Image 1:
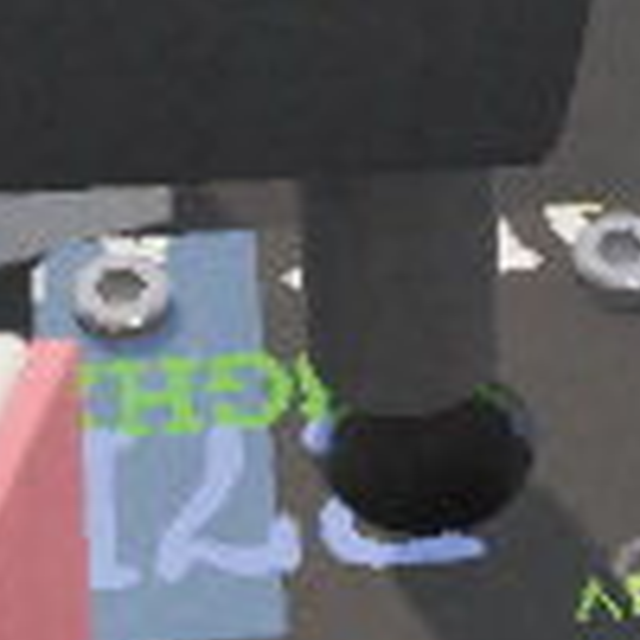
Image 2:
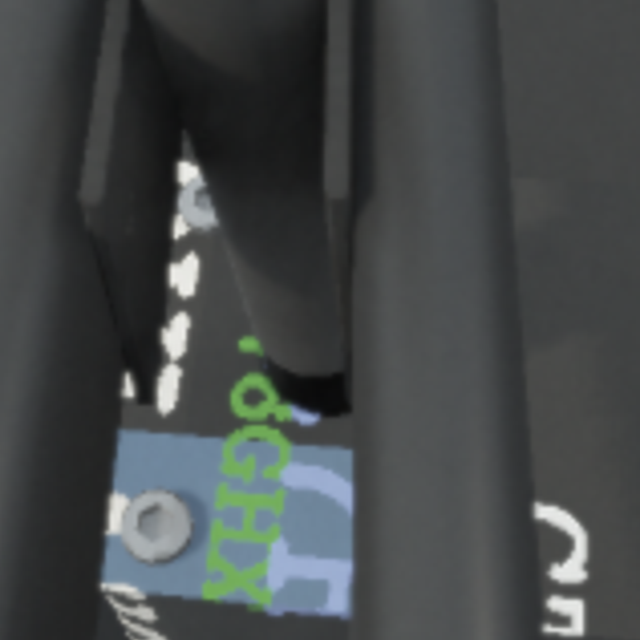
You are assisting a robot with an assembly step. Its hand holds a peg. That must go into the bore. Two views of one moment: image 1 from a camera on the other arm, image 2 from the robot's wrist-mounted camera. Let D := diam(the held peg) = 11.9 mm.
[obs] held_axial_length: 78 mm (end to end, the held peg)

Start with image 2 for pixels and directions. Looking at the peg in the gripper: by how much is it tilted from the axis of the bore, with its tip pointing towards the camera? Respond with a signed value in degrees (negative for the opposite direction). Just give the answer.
0

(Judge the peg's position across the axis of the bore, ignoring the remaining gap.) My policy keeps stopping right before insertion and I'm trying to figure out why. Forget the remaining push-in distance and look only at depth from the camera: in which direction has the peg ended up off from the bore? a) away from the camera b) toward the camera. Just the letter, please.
b

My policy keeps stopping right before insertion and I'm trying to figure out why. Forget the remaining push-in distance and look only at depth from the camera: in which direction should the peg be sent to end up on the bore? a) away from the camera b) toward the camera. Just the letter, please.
a

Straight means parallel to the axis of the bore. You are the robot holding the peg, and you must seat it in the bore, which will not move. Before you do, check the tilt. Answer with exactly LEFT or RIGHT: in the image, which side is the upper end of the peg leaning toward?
LEFT

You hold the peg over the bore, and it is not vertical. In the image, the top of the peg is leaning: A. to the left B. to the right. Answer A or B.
A
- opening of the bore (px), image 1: (426, 447)
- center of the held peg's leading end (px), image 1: (403, 342)
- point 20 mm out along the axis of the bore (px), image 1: (424, 242)
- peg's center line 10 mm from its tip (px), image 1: (398, 232)
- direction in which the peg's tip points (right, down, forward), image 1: [-0.04, 0.71, 0.70]
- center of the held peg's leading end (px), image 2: (318, 312)
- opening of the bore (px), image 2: (332, 347)
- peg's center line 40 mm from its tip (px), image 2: (253, 58)
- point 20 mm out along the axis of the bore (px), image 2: (317, 245)
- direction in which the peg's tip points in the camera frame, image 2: [0.12, 0.58, 0.81]
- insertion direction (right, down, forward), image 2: [0.08, 0.59, 0.81]
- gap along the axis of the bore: 10.1 mm
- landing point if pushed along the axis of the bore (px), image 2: (326, 360)
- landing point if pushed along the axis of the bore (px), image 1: (404, 443)

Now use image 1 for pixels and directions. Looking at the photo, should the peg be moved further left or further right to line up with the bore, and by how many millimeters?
Further right, 1.4 mm

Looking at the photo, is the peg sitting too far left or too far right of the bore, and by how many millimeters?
Too far left, 1.4 mm
